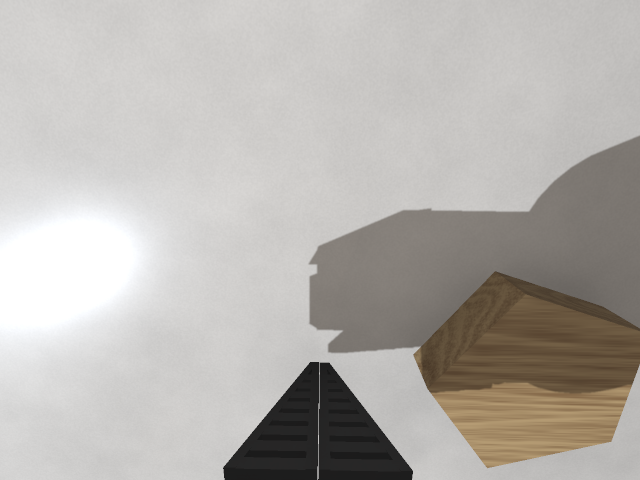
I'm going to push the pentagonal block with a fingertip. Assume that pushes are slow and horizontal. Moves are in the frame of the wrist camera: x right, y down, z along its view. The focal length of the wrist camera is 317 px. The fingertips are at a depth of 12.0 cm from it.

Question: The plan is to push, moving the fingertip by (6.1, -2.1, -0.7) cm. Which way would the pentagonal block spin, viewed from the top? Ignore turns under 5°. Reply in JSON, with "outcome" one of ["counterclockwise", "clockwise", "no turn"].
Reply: {"outcome": "clockwise"}

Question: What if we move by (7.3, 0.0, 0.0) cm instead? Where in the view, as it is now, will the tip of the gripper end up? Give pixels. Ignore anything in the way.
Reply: (512, 366)
